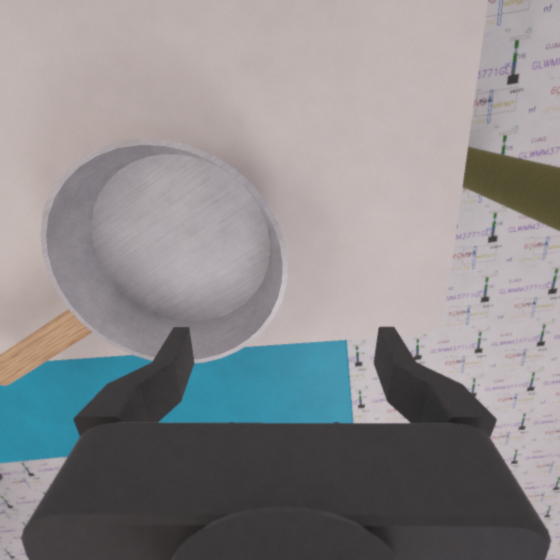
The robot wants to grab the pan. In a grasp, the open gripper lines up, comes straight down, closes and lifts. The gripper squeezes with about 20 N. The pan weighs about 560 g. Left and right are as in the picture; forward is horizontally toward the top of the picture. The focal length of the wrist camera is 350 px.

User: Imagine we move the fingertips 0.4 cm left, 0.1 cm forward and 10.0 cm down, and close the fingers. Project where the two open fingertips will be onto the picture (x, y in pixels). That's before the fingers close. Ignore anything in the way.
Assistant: [217, 264] and [339, 264]

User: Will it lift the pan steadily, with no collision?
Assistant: No

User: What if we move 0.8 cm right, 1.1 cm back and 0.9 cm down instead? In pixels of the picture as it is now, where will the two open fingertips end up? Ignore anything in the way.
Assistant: [212, 352] and [383, 352]

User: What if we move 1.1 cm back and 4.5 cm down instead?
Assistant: [210, 316] and [356, 315]

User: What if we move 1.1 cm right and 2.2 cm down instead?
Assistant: [220, 322] and [386, 322]

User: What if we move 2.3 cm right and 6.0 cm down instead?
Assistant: [248, 290] and [389, 290]

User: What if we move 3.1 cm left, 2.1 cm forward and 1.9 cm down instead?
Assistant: [137, 291] and [312, 291]

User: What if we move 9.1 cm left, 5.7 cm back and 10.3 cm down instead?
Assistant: [120, 324] and [230, 324]

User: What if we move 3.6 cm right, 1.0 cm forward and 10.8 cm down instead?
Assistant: [269, 249] and [390, 249]
